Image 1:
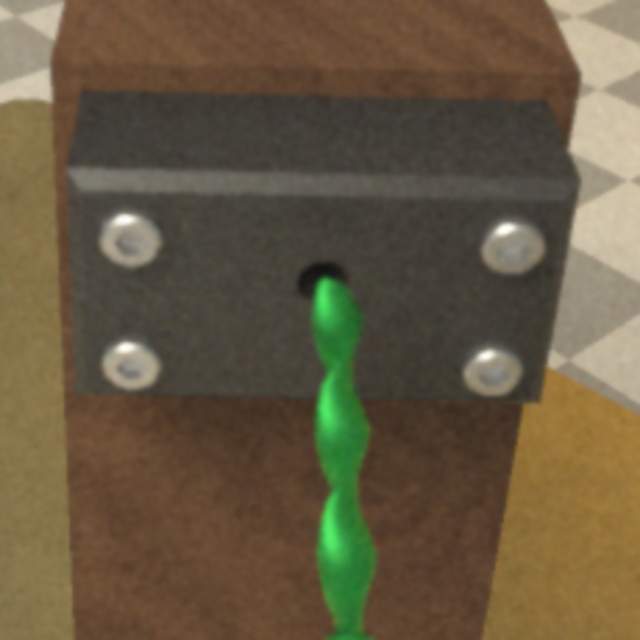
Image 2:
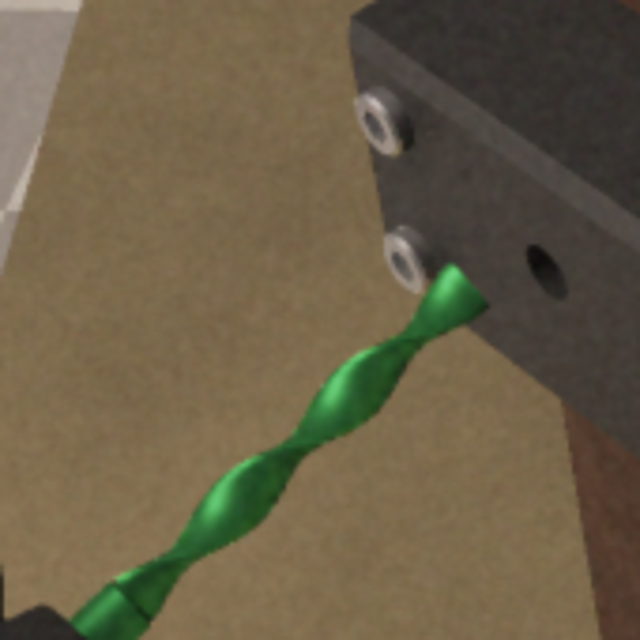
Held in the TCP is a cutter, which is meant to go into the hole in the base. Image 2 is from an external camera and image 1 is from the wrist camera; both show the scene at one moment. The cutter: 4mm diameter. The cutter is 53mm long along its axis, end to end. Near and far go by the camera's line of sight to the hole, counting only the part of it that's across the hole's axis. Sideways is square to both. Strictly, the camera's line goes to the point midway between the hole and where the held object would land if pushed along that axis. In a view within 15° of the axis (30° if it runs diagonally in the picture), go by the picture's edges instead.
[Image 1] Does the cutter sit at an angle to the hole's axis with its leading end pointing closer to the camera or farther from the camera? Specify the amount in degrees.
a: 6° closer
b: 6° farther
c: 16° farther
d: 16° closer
d
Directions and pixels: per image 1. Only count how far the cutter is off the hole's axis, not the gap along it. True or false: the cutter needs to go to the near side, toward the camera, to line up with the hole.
False
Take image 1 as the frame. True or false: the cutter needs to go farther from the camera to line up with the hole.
True
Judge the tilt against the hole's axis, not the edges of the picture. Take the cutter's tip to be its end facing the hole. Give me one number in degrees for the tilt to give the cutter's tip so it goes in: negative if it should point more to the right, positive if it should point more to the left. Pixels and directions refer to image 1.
+4°
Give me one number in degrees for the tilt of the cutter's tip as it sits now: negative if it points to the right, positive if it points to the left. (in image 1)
-4°
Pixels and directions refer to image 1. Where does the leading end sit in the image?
(337, 292)
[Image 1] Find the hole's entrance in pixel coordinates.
(322, 282)
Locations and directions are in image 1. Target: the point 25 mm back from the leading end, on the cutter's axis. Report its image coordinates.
(347, 584)
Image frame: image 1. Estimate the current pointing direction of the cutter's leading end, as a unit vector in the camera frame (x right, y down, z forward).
[0.02, -0.72, 0.69]
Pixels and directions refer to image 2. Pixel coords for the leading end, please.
(469, 285)
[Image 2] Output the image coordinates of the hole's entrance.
(546, 272)
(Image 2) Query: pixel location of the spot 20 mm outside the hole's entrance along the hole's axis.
(309, 430)
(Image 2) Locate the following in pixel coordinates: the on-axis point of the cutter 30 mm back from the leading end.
(122, 610)
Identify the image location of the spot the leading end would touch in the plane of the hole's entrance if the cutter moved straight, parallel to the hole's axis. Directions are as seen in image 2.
(545, 235)
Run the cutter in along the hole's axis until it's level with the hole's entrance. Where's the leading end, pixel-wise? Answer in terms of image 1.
(331, 246)
